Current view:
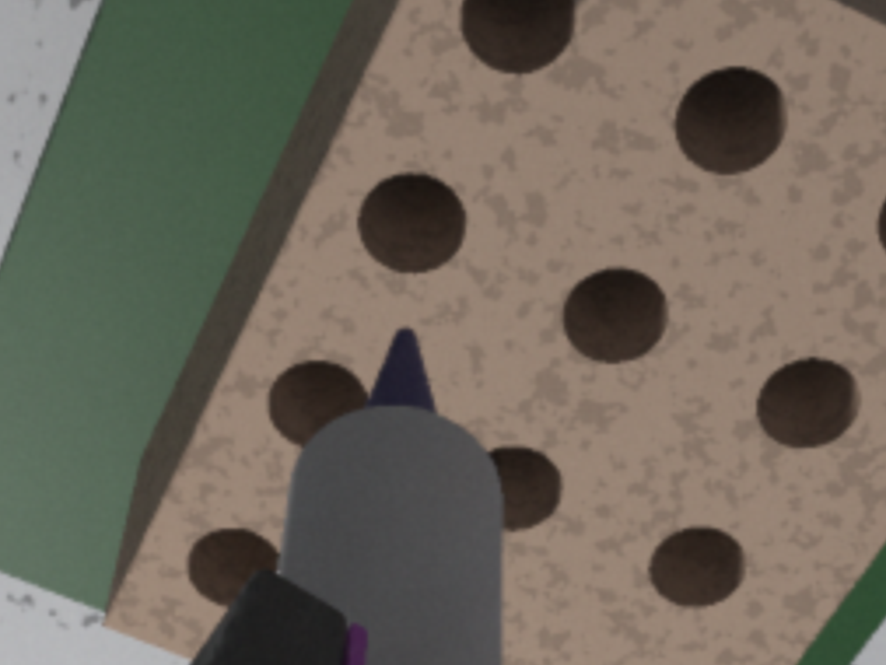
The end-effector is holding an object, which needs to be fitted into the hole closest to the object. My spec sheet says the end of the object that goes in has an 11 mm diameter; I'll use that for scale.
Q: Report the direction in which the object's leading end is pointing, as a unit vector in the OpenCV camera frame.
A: [0.03, -0.63, 0.77]
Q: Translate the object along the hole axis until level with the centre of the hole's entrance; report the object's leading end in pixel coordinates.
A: (411, 226)
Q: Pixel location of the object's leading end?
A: (405, 337)
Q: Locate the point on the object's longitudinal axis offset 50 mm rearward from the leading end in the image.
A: (386, 632)
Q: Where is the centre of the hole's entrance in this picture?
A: (412, 223)
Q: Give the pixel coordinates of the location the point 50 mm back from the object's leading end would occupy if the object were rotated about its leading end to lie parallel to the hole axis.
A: (388, 633)
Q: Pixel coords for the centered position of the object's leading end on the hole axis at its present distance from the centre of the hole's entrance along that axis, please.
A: (405, 334)
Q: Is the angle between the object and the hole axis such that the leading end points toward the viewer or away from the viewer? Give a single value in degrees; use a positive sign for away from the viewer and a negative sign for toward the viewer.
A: 0
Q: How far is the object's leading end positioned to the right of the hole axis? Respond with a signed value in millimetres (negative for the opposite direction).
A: 0.0
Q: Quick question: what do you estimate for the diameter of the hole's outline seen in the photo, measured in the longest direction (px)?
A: 109 px
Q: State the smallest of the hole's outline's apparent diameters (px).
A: 101 px
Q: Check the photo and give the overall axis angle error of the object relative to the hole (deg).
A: 0°
